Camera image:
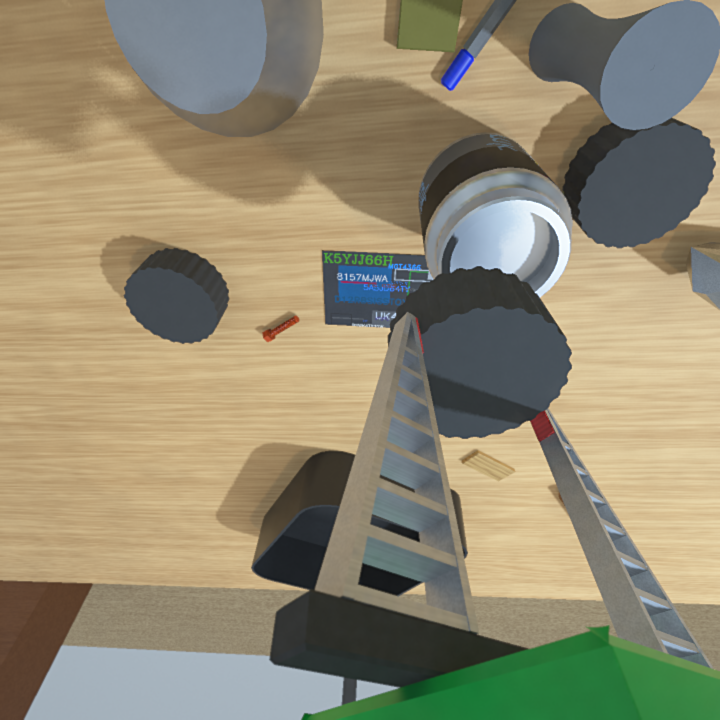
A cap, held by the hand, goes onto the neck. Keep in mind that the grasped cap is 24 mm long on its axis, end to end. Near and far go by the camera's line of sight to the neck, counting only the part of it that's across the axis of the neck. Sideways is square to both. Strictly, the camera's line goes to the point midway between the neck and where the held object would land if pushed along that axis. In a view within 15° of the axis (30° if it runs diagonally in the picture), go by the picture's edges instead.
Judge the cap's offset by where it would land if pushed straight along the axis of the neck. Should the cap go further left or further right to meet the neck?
right
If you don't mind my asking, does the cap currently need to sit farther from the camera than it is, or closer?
closer
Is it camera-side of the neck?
No.
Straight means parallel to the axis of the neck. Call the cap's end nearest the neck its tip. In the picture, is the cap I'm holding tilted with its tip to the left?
Yes
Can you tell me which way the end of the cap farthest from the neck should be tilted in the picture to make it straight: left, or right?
Left
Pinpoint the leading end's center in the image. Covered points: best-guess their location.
[464, 337]
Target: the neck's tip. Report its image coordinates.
[503, 262]
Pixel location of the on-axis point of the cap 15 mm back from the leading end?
[473, 363]
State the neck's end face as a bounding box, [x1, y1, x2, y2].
[441, 200, 569, 312]
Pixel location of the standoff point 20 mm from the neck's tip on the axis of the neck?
[515, 289]
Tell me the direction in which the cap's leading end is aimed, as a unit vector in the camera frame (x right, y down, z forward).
[0.00, -0.63, 0.77]
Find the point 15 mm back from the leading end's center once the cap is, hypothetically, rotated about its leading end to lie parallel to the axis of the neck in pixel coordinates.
[470, 365]
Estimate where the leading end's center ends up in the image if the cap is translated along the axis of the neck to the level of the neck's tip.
[454, 290]
